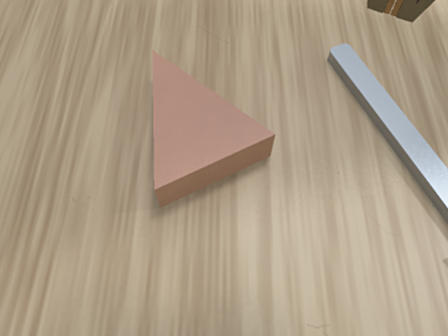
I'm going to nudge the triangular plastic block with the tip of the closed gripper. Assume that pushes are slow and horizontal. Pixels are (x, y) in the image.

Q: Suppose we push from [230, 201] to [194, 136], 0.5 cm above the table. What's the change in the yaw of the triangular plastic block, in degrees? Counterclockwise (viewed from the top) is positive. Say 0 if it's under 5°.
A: 0

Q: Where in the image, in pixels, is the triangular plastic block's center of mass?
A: [194, 131]

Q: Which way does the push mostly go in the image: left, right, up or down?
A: up
